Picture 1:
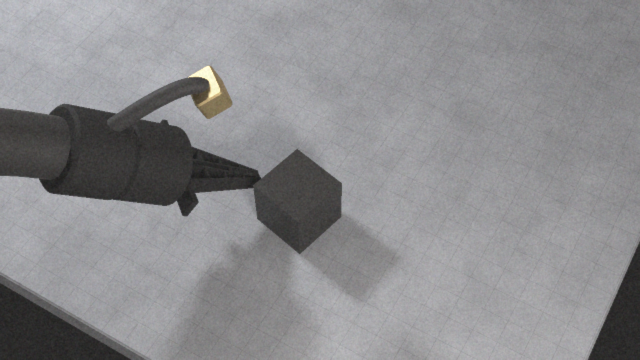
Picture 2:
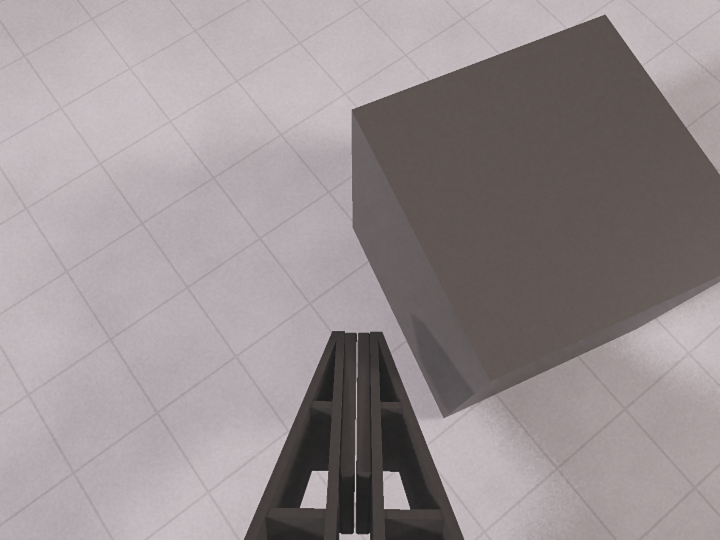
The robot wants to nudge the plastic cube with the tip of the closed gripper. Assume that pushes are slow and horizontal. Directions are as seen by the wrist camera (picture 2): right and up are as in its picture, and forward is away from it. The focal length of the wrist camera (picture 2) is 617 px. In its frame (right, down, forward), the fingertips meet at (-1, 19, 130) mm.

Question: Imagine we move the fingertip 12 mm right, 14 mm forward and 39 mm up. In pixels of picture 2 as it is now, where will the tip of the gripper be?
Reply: (408, 181)

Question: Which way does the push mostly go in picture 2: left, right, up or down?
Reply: up

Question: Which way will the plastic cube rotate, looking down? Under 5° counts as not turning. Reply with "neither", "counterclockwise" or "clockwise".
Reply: clockwise

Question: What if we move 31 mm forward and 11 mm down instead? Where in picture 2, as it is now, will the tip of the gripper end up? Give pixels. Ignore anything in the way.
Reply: (357, 385)

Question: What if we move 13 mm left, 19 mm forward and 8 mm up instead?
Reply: (304, 317)

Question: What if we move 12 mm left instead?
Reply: (299, 360)

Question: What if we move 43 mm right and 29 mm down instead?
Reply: (559, 496)
